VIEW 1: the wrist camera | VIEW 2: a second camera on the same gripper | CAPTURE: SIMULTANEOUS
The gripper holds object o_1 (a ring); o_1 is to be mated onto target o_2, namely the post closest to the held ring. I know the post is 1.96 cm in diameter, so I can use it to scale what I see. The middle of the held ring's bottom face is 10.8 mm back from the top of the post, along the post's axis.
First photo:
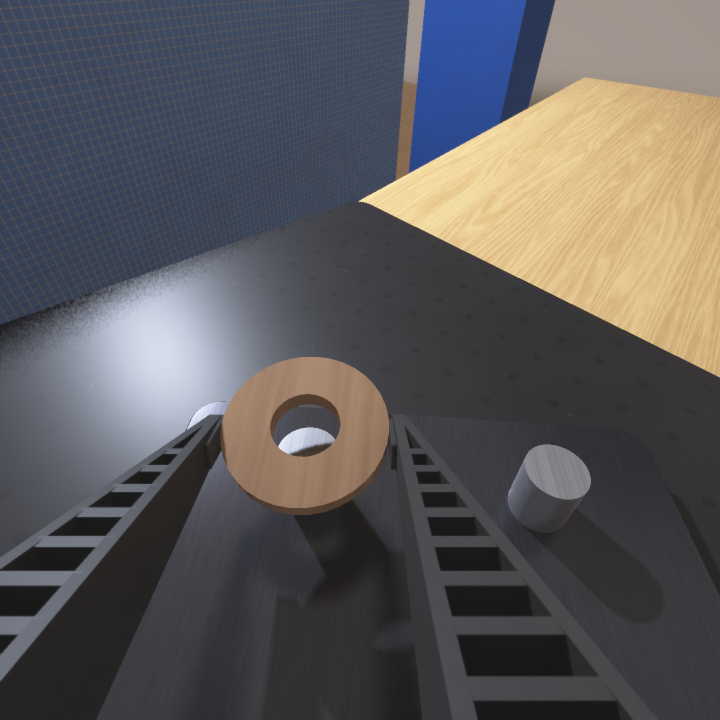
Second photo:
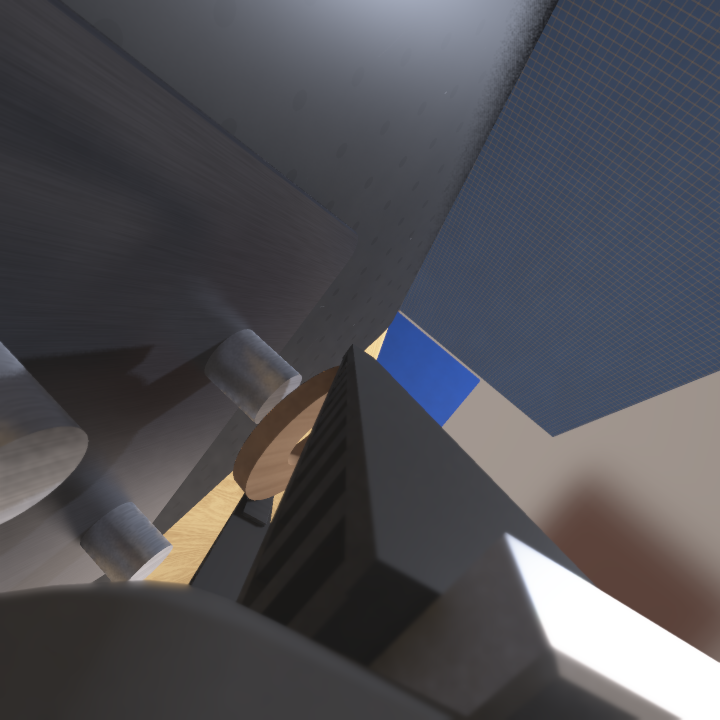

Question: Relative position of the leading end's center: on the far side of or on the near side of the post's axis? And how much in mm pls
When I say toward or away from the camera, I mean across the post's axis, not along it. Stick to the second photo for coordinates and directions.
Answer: 0.5 mm to the near side

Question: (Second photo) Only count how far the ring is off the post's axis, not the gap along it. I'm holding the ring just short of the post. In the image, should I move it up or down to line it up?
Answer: up

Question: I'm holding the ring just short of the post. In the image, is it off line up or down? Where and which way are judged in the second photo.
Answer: down

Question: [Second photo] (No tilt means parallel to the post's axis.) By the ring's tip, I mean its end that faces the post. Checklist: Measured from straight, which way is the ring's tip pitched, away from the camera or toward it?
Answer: The tip is pitched 10° away from the camera.

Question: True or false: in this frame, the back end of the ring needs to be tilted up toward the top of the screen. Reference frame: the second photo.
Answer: True

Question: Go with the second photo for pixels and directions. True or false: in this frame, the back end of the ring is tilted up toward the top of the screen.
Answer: False
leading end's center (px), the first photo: (307, 433)
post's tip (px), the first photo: (307, 452)
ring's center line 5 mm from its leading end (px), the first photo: (305, 425)
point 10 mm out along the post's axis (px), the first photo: (305, 432)
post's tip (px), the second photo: (278, 399)
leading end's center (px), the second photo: (302, 425)
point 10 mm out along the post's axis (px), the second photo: (302, 421)
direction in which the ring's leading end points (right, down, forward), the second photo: [-0.68, -0.64, 0.35]
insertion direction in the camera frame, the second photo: [-0.74, -0.65, 0.18]
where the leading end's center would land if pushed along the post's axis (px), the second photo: (276, 401)
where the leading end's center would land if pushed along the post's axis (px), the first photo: (309, 454)
